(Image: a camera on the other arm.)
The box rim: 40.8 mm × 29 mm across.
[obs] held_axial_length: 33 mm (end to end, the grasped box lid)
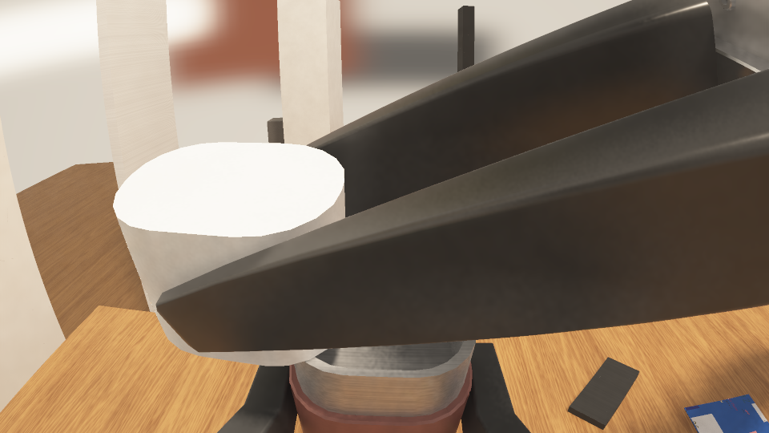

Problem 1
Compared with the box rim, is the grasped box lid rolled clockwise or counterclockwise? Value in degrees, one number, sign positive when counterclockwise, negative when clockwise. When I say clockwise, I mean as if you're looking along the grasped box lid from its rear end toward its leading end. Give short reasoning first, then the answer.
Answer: Across its leading end, its midline runs from (168, 295) to (348, 314)
Matched to the box rim, that would run from (167, 297) to (348, 311)
So it's rolled about 2° clockwise
Answer: -2

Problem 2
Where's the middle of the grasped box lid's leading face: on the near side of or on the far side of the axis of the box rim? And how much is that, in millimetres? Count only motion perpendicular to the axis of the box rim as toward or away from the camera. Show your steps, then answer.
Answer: Leading end at (252, 305), box rim at (382, 321)
Gap along the axis ≈ 0.2 mm
Pushed straight on, it lands at (252, 306)
Its miss has a component of 30.4 px to the far side
Scale that way ≈ 3.32 px/mm
Offset = 30.4 / 3.32 = 9.2 mm
Answer: Far side, 9.2 mm

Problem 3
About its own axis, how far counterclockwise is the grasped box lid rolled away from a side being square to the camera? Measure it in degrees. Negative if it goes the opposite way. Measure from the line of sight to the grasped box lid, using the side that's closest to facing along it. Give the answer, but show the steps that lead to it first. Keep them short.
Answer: Across its leading end, its midline runs from (168, 295) to (348, 314)
Square to the camera, that would run from (160, 326) to (343, 282)
So it's rolled about 27° clockwise
Answer: -27

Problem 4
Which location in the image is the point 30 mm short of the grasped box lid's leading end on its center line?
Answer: (226, 192)

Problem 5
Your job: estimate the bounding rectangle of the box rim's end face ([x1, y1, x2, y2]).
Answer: [288, 276, 475, 377]

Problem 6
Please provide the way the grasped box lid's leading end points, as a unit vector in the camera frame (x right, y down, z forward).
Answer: [-0.03, 0.82, 0.57]

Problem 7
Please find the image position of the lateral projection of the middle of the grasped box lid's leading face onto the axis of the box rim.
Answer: (382, 321)
